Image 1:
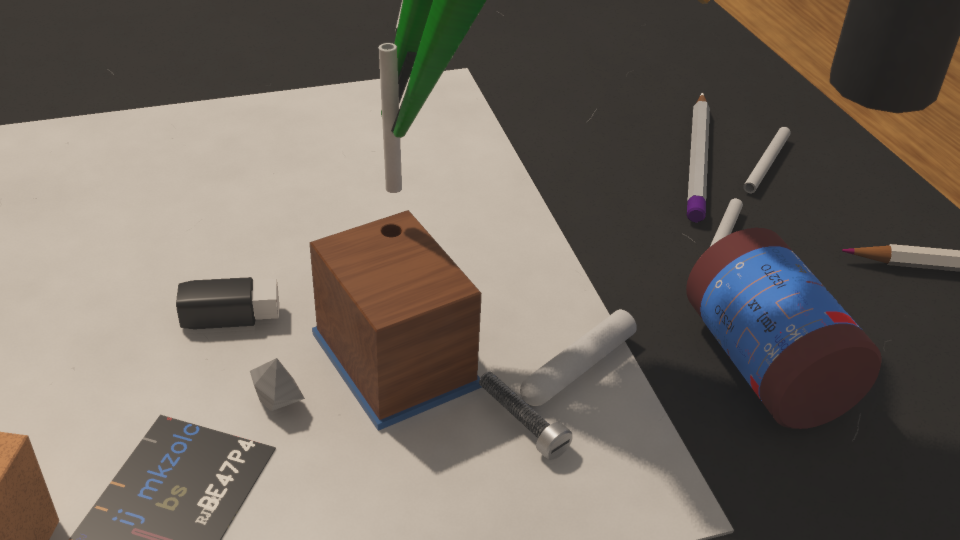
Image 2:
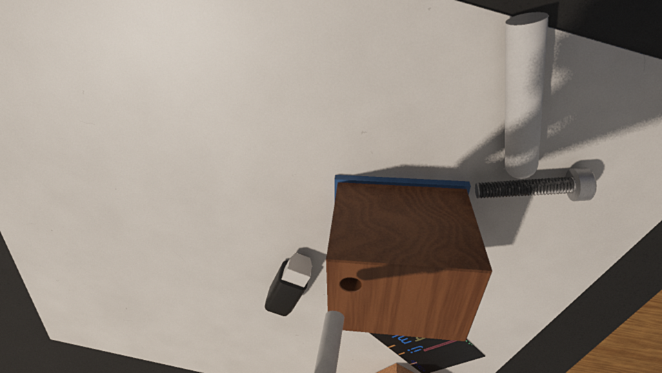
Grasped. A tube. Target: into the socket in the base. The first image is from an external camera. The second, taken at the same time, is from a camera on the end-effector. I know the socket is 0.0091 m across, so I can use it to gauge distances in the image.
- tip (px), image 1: (393, 188)
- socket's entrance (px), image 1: (391, 230)
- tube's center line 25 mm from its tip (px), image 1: (391, 138)
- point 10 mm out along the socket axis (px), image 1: (391, 212)
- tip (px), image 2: (334, 316)
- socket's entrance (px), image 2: (350, 285)
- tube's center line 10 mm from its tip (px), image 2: (330, 341)
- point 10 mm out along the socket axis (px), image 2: (349, 305)
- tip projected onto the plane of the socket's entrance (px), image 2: (339, 277)
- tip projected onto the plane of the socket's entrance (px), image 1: (394, 221)
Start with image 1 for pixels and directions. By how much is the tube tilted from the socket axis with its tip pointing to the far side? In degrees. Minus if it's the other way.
-3
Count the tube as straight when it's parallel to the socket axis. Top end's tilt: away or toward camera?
away
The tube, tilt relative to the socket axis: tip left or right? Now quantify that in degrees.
1 degree right
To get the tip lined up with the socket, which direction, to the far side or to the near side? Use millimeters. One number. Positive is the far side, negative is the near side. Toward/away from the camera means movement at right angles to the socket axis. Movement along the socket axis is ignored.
-6.2
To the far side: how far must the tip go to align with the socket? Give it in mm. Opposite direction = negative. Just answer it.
-6.2
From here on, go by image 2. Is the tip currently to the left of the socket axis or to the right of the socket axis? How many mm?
5.1 mm left
